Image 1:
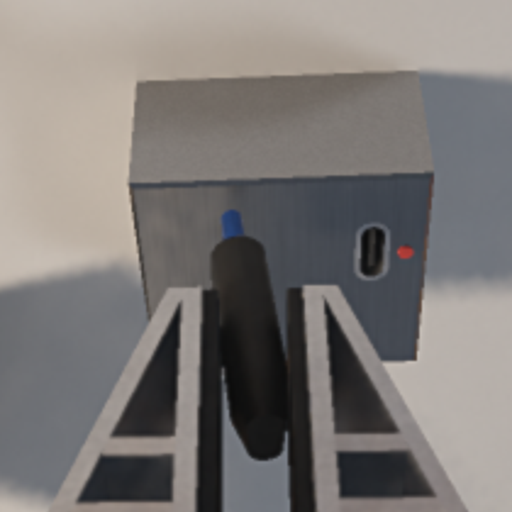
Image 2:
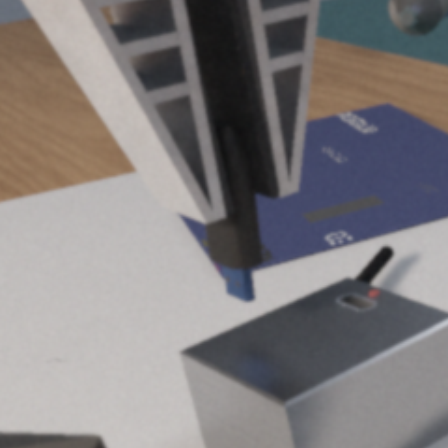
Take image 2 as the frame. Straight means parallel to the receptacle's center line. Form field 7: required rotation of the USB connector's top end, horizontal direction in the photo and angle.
Left, 6°

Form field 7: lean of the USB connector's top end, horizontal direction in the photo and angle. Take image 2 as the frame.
Right, 6°

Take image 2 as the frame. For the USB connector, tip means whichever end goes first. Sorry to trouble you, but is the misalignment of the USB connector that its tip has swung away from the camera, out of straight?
No

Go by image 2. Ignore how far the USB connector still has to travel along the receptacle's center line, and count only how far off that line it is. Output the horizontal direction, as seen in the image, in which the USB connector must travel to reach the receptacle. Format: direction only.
right

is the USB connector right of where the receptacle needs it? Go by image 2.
no

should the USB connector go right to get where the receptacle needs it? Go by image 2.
yes
